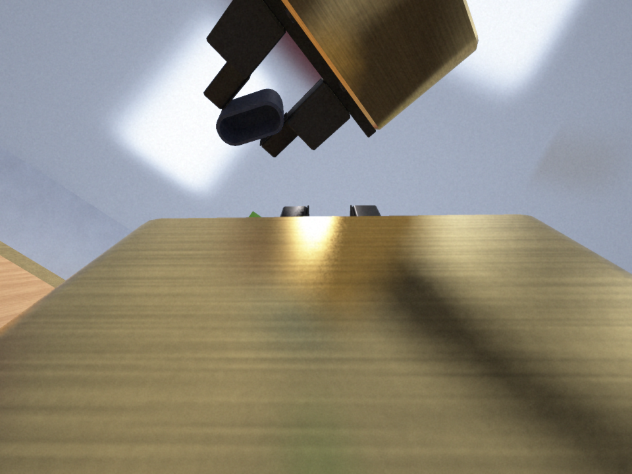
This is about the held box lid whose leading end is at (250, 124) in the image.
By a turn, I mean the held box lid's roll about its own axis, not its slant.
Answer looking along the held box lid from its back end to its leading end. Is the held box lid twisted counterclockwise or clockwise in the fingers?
Counterclockwise
